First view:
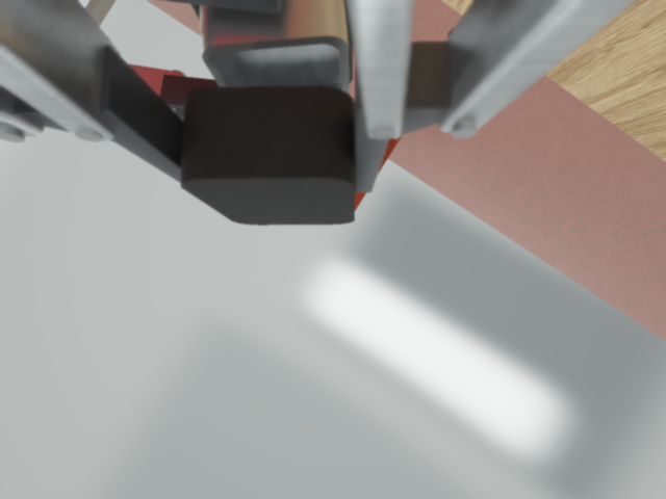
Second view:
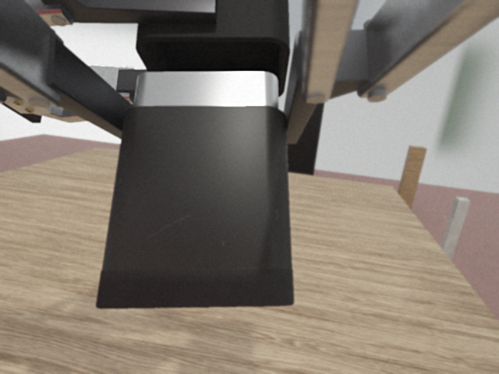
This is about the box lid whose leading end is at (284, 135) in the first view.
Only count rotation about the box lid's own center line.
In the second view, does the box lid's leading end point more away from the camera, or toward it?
Toward
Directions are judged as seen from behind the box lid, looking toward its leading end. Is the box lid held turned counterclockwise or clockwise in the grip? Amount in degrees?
0.0 deg
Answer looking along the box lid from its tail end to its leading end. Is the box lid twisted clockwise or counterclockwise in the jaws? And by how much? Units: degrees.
0.0 deg
